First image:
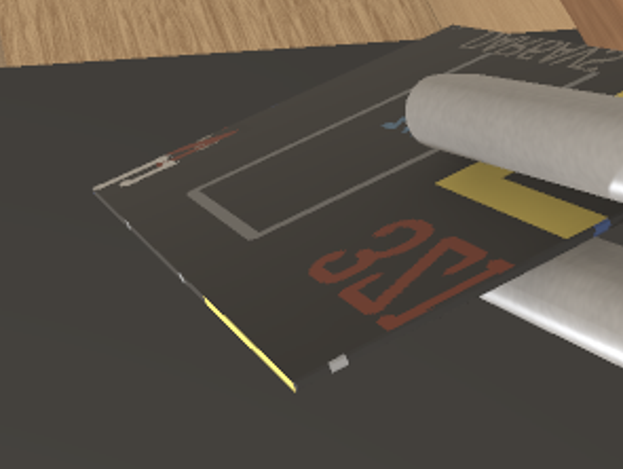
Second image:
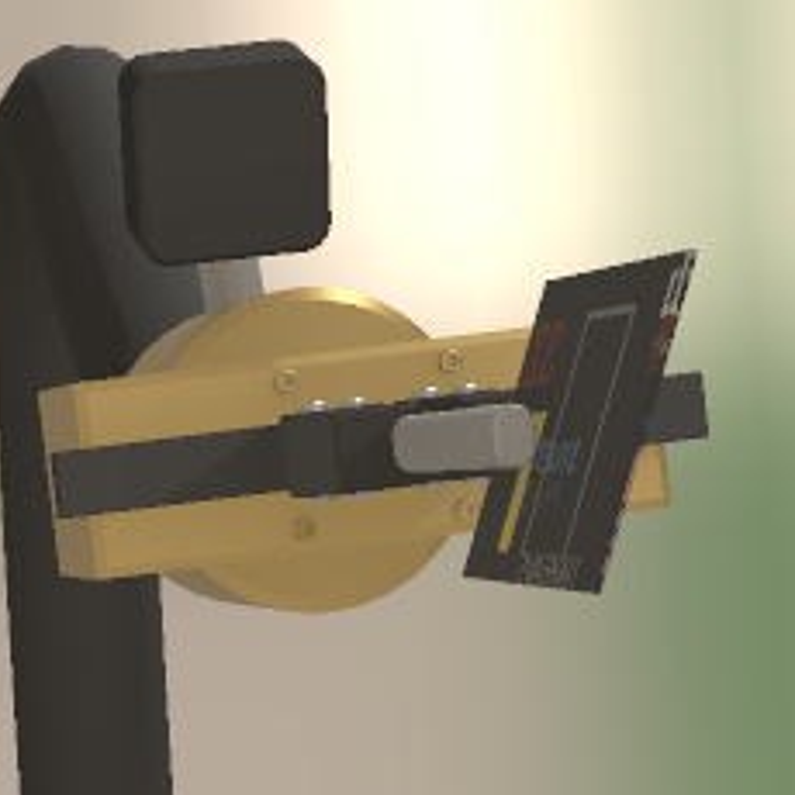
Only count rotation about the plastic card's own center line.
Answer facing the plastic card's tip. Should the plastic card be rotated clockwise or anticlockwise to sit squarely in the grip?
Anticlockwise
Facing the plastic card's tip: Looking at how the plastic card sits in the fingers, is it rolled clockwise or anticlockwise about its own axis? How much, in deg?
23° clockwise
